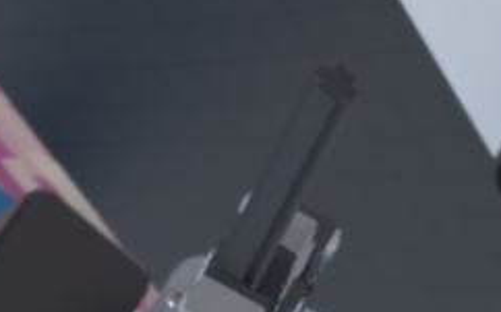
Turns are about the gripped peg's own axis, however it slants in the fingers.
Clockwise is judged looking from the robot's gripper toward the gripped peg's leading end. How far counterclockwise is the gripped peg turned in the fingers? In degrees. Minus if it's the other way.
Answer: 10
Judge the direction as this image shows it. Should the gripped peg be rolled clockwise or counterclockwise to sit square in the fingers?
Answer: Counterclockwise
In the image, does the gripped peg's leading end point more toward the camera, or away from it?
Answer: Toward
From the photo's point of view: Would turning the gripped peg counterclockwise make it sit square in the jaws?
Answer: Yes
